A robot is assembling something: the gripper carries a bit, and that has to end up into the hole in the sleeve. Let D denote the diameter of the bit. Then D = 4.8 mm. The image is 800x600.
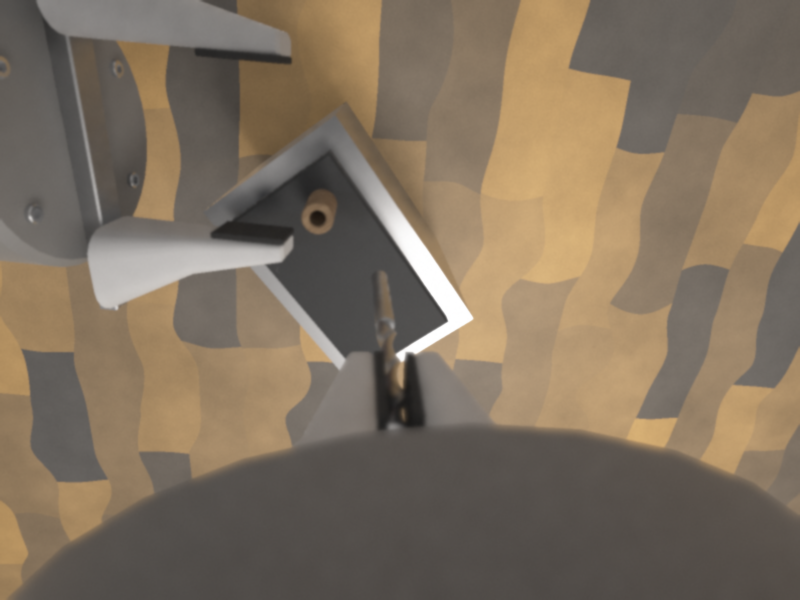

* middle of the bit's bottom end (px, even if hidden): [379, 277]
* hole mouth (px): [317, 218]
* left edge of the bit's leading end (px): [372, 276]
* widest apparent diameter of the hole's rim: 17 px
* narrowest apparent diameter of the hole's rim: 16 px
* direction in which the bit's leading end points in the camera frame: [-0.09, -0.44, 0.89]
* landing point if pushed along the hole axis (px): [378, 268]
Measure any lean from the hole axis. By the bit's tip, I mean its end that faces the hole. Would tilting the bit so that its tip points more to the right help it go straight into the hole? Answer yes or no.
yes
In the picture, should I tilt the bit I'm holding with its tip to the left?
No
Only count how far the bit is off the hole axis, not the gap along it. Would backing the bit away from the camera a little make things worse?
Yes
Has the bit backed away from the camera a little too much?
Yes
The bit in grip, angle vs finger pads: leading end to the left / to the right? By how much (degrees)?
left, 1.4 degrees
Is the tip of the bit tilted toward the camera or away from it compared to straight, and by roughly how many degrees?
Toward the camera, 1.6°
